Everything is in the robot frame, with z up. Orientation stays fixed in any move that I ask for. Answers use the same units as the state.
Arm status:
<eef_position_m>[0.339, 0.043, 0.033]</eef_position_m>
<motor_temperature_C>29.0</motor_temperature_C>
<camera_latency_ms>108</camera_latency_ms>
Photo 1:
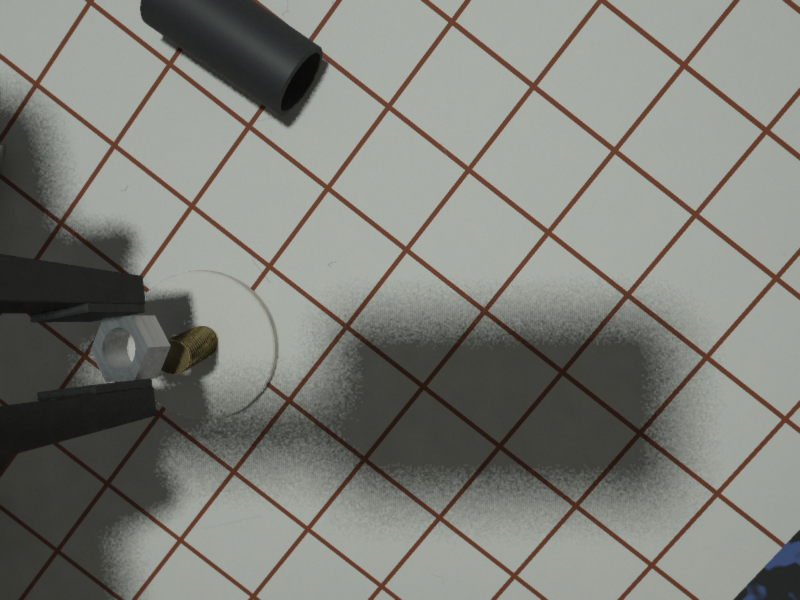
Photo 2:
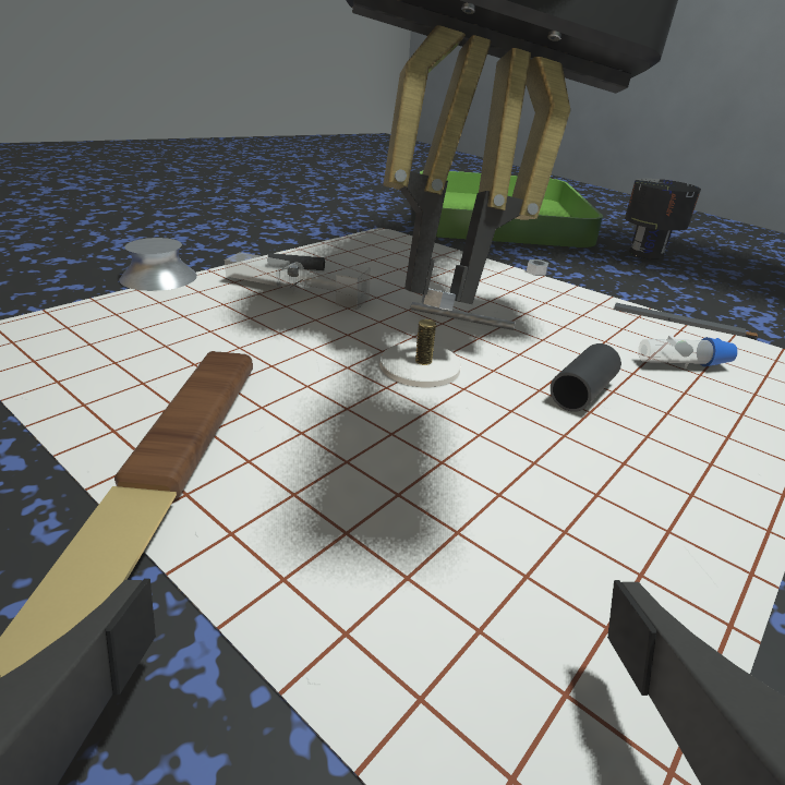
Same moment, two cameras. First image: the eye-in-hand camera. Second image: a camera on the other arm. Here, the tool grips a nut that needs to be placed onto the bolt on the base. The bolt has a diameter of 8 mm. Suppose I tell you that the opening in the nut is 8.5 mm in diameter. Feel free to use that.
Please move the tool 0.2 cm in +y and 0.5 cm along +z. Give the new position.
[0.339, 0.045, 0.038]
